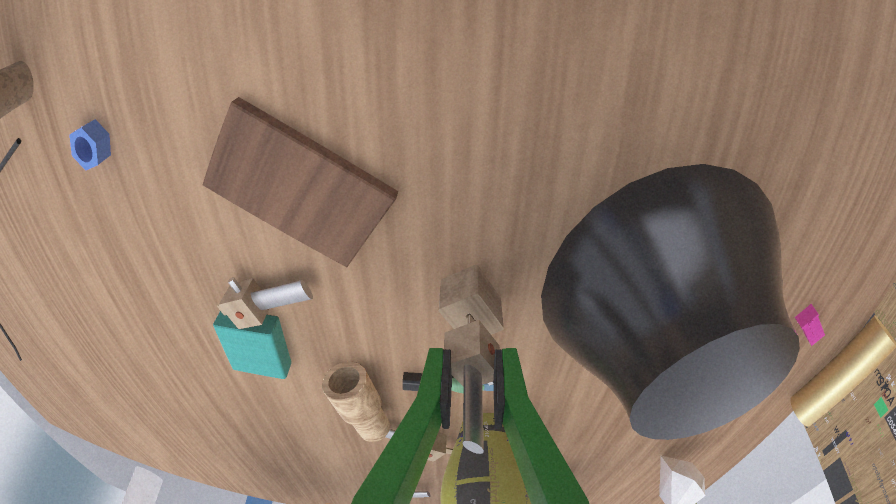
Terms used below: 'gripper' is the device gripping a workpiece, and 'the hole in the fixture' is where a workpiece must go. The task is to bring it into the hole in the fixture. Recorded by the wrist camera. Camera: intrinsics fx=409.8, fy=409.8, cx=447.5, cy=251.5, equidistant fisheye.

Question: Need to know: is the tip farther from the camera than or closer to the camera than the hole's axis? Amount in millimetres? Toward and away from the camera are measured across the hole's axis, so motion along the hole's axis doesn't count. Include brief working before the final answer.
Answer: Tip at (472, 320), hole at (471, 320)
Gap along the axis ≈ 2.6 mm
Pushed straight in, it lands at (472, 314)
Its miss has a component of 5.5 px closer to the camera
Scale that way ≈ 2.03 px/mm
Offset = 5.5 / 2.03 = 2.7 mm
=> closer, 2.7 mm
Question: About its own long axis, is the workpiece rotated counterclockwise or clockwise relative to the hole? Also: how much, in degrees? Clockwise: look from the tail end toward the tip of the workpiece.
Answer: 0°
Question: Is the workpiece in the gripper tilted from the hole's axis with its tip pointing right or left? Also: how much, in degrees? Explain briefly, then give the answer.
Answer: Tip at (472, 320)
30 mm back along its center line: (473, 396)
If it were straight, that would be at (473, 396)
The difference has a component of 0.0 px left
At about 3.54 px/mm, that's 0.0 / 3.54 = 0.0 mm
Its tail end leans asin(0.0 / 30) = 0° that way
=> 0°
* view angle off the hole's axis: 47°
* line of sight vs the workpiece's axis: 47°
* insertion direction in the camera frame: [0.03, -0.60, 0.80]
